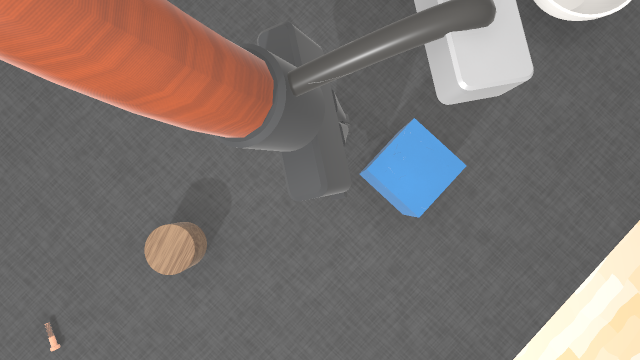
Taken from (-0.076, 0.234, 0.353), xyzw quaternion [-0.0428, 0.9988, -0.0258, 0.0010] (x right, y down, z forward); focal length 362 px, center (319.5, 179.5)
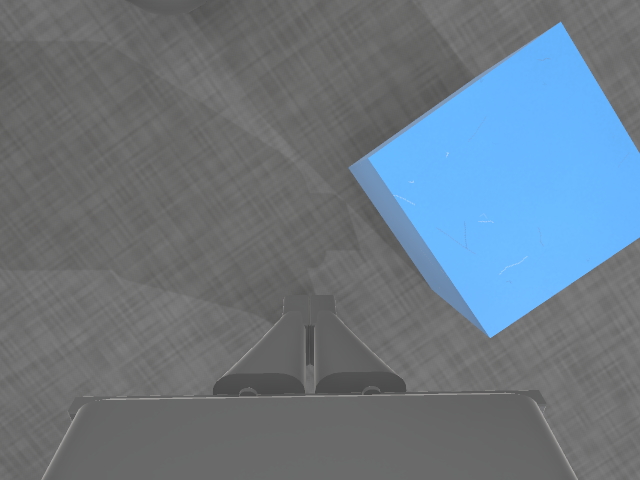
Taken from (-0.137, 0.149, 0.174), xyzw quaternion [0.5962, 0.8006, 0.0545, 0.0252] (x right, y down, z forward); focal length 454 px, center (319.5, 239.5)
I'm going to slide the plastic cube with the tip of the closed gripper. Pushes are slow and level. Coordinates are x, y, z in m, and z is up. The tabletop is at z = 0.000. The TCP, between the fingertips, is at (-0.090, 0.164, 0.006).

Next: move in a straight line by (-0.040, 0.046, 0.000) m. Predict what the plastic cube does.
It slides, and turns counterclockwise by about 35° (seen from above).

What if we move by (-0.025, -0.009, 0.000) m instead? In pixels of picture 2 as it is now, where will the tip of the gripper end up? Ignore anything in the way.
(306, 246)

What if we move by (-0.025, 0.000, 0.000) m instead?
(328, 252)
